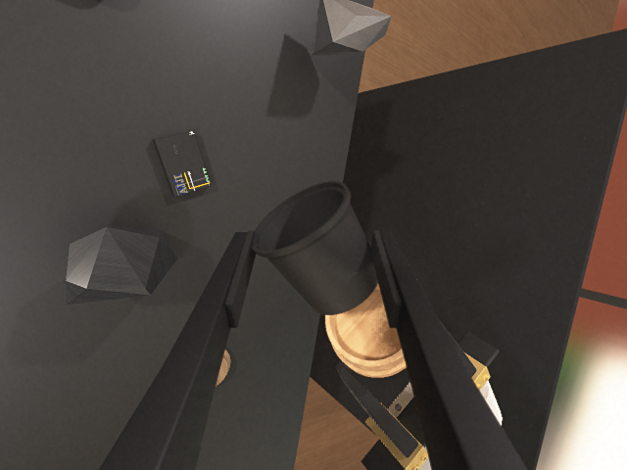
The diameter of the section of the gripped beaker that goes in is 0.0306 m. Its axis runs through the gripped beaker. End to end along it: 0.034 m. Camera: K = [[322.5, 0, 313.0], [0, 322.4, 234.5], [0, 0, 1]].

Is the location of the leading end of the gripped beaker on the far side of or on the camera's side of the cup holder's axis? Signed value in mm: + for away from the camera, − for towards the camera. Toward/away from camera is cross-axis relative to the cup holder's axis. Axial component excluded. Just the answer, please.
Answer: 5

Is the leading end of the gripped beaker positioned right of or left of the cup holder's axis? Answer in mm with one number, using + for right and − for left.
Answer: -5

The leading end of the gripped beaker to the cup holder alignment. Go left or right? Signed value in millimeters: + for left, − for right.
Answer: -5

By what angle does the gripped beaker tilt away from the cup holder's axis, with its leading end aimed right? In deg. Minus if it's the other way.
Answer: 9

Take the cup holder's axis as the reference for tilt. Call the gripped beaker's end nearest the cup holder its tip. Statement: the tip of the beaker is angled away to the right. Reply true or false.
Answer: true

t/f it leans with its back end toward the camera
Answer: false
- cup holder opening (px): (369, 317)
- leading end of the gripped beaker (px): (343, 283)
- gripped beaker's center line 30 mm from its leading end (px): (304, 223)
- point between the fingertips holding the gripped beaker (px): (313, 241)
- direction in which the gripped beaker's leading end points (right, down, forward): [0.49, 0.74, 0.46]
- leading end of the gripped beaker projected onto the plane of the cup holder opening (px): (356, 311)
